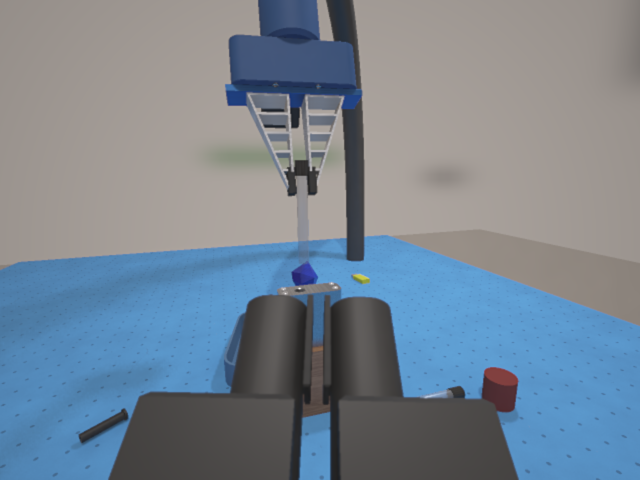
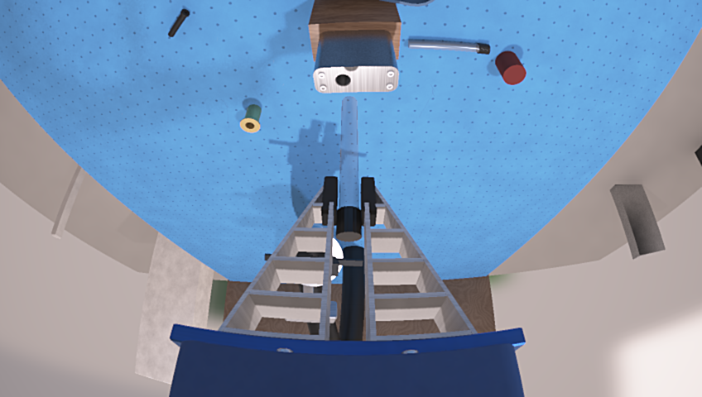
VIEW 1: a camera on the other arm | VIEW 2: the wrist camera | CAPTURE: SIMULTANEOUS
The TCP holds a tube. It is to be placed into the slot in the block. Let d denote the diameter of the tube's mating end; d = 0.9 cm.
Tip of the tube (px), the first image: (303, 263)
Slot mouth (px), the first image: (299, 290)
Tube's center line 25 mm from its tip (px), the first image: (303, 234)
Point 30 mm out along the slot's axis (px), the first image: (298, 256)
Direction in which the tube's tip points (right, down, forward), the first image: [0.01, 0.98, 0.20]
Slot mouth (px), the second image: (342, 80)
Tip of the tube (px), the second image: (349, 101)
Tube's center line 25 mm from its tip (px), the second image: (349, 132)
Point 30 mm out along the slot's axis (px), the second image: (342, 111)
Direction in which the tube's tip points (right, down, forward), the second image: [0.00, -0.87, 0.50]
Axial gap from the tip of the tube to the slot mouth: 23 mm
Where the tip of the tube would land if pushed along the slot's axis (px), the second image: (349, 77)
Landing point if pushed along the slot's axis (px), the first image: (304, 288)
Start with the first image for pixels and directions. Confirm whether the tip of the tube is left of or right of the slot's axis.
Right
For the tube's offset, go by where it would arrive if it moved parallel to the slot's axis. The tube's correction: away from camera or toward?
Toward the camera.
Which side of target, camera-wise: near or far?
Far.
